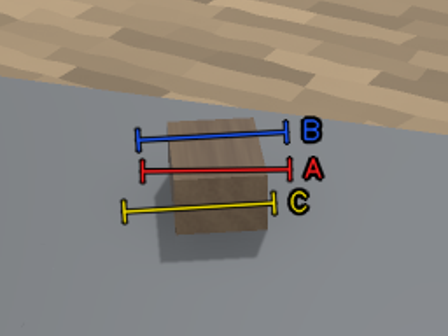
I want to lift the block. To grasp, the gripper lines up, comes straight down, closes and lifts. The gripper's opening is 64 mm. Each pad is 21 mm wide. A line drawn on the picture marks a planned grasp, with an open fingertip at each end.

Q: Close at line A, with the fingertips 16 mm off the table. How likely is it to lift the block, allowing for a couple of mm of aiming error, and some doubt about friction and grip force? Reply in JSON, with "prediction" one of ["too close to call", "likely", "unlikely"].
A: {"prediction": "likely"}
